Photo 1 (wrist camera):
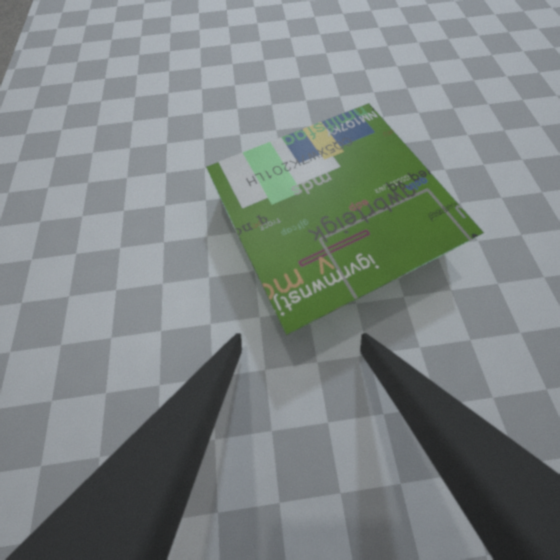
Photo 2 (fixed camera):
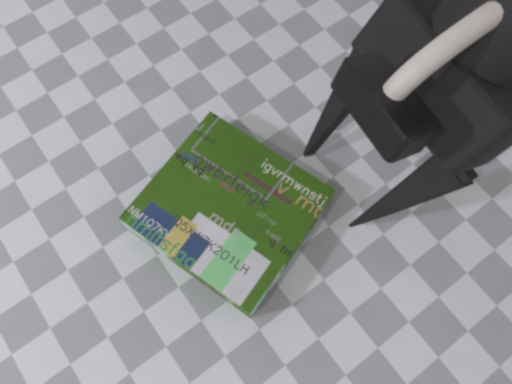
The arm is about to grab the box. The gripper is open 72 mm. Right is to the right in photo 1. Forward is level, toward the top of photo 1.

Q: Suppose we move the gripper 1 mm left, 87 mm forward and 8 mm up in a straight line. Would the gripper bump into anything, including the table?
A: Yes.
